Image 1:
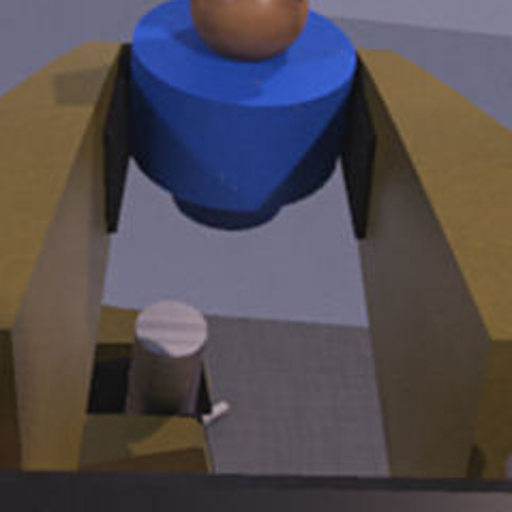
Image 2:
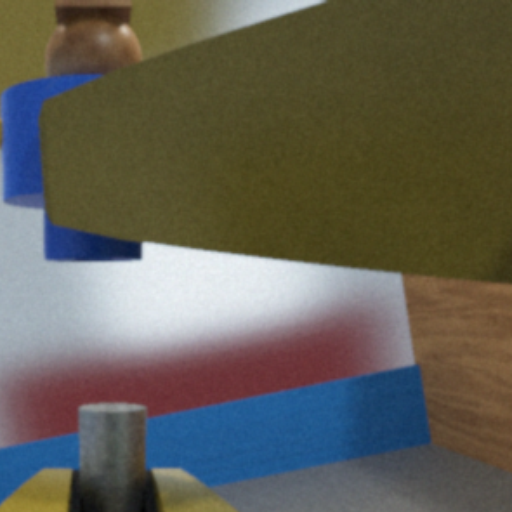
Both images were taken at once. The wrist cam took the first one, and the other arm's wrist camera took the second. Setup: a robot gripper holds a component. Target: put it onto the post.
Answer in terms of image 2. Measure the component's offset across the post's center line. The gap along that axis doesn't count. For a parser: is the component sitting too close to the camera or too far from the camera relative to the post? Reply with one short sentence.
It is too far from the camera.
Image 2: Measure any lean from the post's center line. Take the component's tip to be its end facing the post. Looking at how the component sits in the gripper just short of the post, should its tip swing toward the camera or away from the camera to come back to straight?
Its tip should swing 2° toward the camera.
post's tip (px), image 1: [171, 327]
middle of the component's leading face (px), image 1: [227, 193]
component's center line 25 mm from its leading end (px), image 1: [247, 22]
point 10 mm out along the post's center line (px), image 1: [179, 272]
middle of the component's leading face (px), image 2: [93, 260]
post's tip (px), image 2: [112, 407]
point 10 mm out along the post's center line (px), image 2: [113, 337]
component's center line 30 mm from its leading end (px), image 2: [93, 42]
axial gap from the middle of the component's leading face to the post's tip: 21.1 mm
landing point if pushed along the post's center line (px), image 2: [93, 403]
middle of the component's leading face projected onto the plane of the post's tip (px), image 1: [207, 314]
